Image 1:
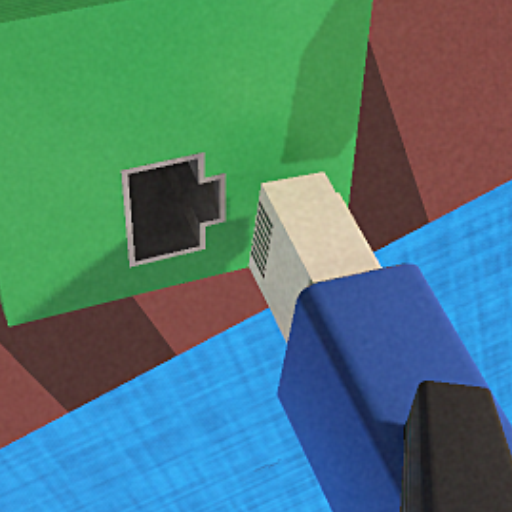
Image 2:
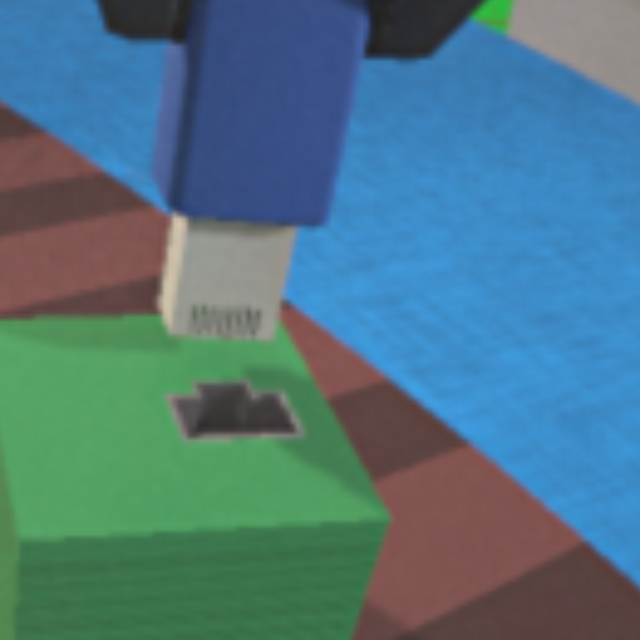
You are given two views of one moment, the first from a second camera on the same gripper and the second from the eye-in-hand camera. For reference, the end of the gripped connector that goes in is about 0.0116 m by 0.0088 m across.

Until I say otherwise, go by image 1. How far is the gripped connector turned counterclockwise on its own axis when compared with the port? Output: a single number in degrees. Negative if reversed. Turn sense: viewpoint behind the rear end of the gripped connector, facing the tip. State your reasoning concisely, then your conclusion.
Across its tip, its midline runs from (243,226) to (324,210)
Matched to the port, that would run from (243,228) to (324,208)
So it's rolled about 4° clockwise
=> -4

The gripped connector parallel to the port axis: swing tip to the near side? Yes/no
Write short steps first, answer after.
If it were straight, the gripped connector would be seen about 49° from end-on
It's seen about 52° from end-on
Its rear end leans 52 - 49 = 3° to the far side, so its tip points to the near side
=> No

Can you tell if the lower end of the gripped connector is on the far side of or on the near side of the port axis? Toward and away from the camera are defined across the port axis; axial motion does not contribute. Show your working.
Image 1: tip at (284,218), port at (165,211)
Image 2: tip at (215,324), port at (234,415)
Let g be the gap along the axis, d the offset away from image 1's camera, and s the offset to the right in image 1
s ≈ 10.4 mm
In image 1 it looks 5.4 mm out along the axis: 0.73 g + 0.69 d - 0.04 s = 5.4
In image 2 it looks -3.9 mm across the axis (right is positive): 0.76 d - 0.65 s = -3.9
Solving: g = 4.4 mm, d = 3.8 mm
=> Far side
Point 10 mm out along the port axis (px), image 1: (197,282)
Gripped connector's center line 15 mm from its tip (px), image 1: (343,330)
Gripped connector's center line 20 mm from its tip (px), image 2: (245,155)
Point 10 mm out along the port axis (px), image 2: (249,333)
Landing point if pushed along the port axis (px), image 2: (210,357)
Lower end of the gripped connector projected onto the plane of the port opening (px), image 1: (269,189)
